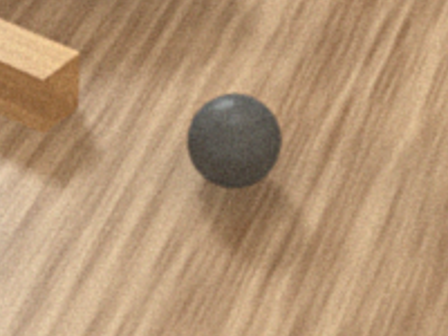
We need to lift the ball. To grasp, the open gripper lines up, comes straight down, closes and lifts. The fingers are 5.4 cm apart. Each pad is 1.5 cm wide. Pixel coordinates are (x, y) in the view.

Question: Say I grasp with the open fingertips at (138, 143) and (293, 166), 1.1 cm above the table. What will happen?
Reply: It's held firmly, and lifts cleanly.
